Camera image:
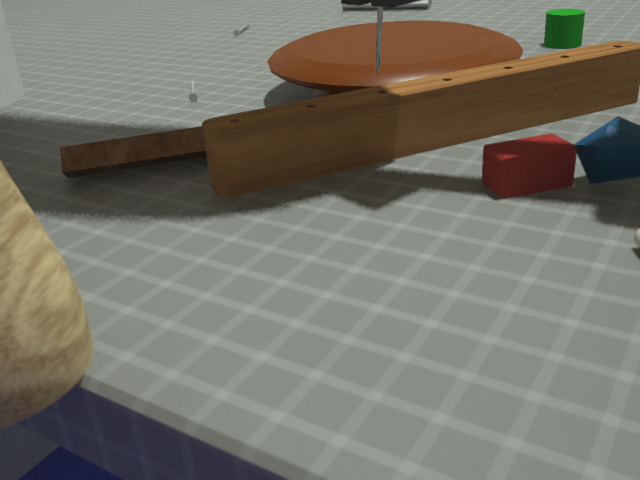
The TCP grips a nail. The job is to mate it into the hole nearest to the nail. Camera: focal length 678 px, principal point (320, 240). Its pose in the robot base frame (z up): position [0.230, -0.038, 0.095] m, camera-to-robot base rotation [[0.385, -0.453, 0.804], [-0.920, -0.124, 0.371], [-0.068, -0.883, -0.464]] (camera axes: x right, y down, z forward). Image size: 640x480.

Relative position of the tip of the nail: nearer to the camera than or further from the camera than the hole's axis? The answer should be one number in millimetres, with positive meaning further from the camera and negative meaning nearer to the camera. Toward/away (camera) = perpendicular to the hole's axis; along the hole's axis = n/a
0.5

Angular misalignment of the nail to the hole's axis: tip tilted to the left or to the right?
left

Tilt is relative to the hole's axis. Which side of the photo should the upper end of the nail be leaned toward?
The left.

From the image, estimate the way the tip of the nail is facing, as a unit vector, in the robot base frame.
[0.04, 0.08, -1.00]

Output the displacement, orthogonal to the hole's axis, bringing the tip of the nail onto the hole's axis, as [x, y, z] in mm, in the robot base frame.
[-0.1, -1.5, 0.0]

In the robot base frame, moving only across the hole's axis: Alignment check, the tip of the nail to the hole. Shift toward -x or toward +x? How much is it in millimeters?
0.1 mm -x
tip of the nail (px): (377, 75)
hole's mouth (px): (381, 92)
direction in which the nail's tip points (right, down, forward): [0.01, 0.85, 0.53]
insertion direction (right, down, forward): [0.07, 0.88, 0.46]
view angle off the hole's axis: 74 degrees
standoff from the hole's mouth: 6.1 mm
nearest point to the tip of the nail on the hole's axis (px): (381, 76)
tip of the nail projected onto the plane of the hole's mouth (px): (378, 92)
